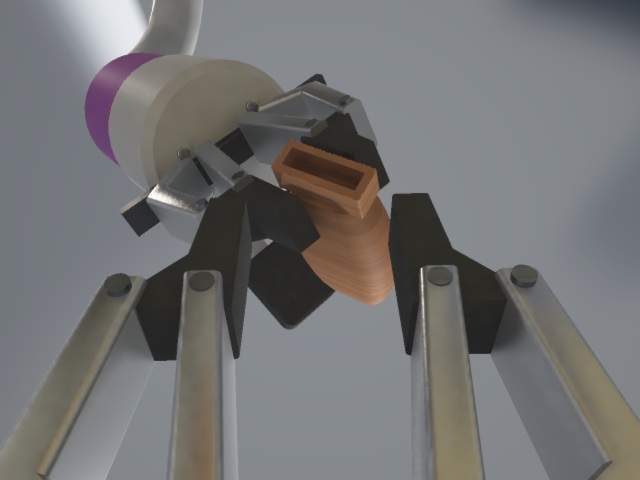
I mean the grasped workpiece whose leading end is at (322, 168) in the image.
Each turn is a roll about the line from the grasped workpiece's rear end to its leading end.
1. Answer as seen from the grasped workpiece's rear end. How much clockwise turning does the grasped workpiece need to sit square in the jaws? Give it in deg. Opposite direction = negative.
-19
